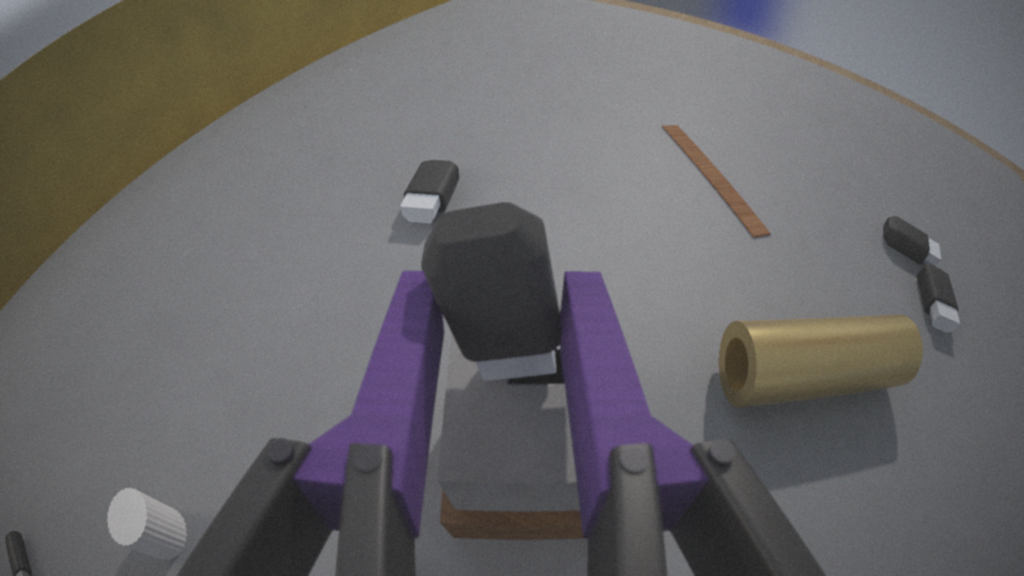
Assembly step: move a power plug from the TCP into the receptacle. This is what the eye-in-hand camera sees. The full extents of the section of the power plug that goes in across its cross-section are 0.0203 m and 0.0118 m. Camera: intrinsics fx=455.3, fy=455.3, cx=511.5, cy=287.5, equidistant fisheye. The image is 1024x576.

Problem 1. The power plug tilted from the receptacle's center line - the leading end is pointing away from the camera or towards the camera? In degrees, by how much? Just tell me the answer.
Towards, 2°

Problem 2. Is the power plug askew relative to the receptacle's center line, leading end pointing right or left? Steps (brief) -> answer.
Leading end at (519, 359)
50 mm back along its center line: (476, 224)
If it were straight, that would be at (517, 228)
The difference has a component of 41.2 px left
At about 4.94 px/mm, that's 41.2 / 4.94 = 8.3 mm
Its upper end leans asin(8.3 / 50) = 10° that way, so its leading end points right
Answer: Right

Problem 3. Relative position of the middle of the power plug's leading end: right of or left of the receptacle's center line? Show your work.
Leading end at (519, 359), receptacle at (544, 366)
Gap along the axis ≈ 1.8 mm
Pushed straight in, it lands at (519, 363)
Its miss has a component of 25.2 px left
Scale that way ≈ 3.49 px/mm
Offset = 25.2 / 3.49 = 7.2 mm
Answer: Left

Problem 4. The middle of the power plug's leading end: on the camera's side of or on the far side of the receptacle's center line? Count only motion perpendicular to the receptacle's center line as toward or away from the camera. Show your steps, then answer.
Leading end at (519, 359), receptacle at (544, 366)
Gap along the axis ≈ 1.8 mm
Pushed straight in, it lands at (519, 363)
Its miss has a component of 2.2 px away from the camera
Scale that way ≈ 2.99 px/mm
Offset = 2.2 / 2.99 = 0.7 mm
Answer: Far side

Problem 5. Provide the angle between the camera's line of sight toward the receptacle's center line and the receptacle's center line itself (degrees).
31°

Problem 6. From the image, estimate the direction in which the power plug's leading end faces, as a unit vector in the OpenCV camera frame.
[0.18, 0.67, 0.72]

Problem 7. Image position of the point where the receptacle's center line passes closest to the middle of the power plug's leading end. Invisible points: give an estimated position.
(544, 362)
